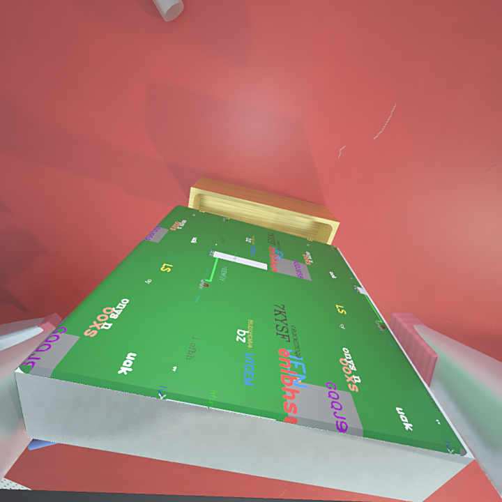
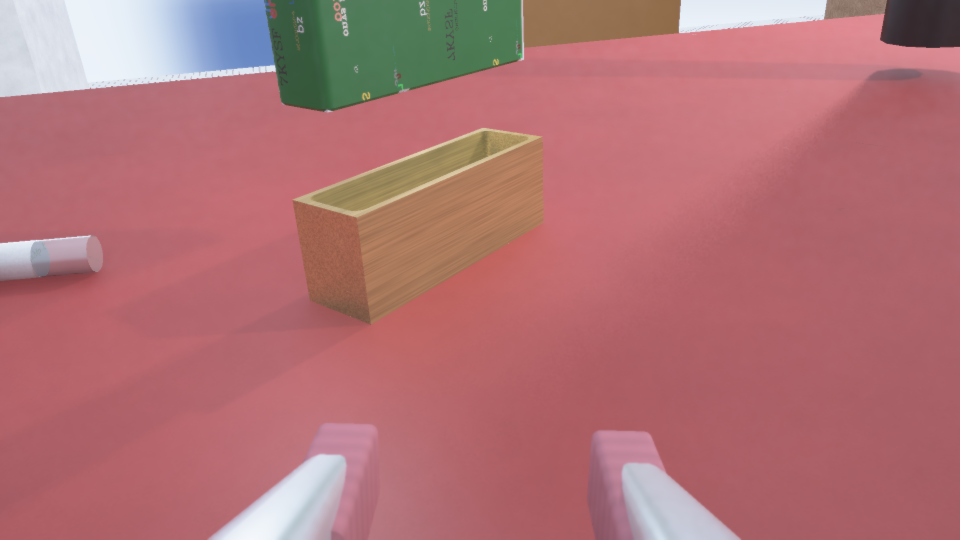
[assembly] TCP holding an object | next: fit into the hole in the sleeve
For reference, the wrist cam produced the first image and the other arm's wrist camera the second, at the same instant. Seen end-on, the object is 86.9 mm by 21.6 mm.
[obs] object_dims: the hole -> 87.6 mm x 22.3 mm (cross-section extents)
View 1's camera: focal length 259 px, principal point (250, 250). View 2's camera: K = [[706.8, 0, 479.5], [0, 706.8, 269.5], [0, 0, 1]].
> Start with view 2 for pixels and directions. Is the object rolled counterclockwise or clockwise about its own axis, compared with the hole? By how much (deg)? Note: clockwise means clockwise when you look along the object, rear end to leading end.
clockwise, 2°
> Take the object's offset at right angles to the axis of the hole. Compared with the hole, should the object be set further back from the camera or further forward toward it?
Further back
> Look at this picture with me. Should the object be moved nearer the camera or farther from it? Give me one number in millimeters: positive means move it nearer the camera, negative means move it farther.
-4 mm
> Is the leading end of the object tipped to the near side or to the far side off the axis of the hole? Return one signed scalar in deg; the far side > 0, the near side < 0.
0
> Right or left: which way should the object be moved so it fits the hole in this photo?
right
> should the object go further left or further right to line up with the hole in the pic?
further right
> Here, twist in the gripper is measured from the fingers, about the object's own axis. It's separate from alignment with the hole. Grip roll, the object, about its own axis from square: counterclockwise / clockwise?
clockwise
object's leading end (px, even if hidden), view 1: (253, 244)
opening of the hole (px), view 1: (261, 226)
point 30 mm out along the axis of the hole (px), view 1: (262, 246)
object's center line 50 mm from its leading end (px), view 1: (252, 302)
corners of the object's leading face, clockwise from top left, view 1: (175, 204), (337, 247), (323, 278), (170, 240)
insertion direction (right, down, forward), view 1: [0.02, -0.44, 0.90]
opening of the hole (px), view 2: (430, 164)
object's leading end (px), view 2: (414, 79)
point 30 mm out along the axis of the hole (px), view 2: (423, 72)
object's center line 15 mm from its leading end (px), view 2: (410, 29)
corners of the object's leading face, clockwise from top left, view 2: (279, 104), (478, 55), (523, 59), (326, 113)
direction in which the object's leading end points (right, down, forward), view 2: [0.05, 0.90, 0.44]
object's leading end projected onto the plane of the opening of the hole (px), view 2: (422, 168)
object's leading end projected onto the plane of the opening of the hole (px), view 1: (254, 224)
